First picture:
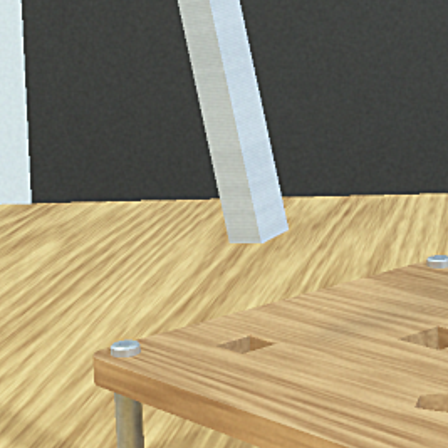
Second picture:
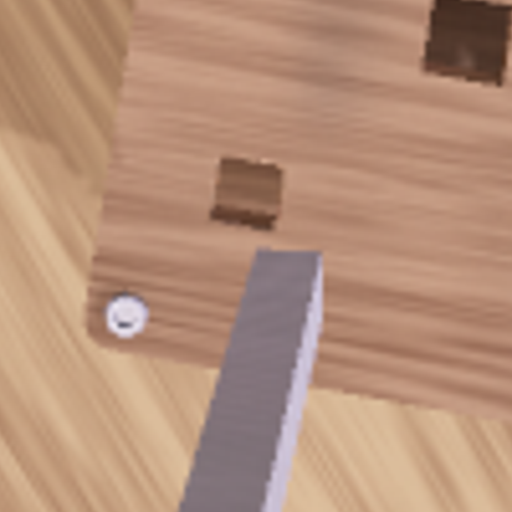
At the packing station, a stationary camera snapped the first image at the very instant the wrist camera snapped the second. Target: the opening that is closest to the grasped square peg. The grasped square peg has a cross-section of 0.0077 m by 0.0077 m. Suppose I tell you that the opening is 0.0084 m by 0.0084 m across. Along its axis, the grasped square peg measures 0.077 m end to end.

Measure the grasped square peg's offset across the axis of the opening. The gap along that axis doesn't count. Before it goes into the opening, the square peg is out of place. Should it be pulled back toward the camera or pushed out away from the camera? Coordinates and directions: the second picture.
Pulled back
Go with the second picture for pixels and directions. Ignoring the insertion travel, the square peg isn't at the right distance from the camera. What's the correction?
Bring it closer to the camera.
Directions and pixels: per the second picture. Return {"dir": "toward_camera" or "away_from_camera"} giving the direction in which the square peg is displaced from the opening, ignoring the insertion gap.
{"dir": "away_from_camera"}
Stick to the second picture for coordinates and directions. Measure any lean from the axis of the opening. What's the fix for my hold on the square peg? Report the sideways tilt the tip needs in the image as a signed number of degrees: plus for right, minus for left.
-4°
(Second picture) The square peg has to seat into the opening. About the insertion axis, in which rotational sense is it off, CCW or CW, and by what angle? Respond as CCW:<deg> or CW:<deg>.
CCW:10
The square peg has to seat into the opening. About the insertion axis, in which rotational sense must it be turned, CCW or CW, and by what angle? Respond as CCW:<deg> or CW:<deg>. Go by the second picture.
CW:10
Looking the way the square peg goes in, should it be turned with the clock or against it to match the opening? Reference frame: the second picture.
With it
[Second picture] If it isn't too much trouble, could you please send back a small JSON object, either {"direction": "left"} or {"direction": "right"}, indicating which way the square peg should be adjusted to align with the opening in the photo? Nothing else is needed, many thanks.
{"direction": "left"}
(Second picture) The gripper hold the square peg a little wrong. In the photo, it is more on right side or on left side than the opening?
Right side
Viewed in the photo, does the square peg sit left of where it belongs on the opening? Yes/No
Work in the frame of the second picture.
No
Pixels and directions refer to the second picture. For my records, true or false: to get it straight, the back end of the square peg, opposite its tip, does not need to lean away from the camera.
True
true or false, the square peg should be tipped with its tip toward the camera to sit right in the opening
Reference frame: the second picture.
false
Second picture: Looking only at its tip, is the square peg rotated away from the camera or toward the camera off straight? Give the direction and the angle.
Toward the camera, 8°
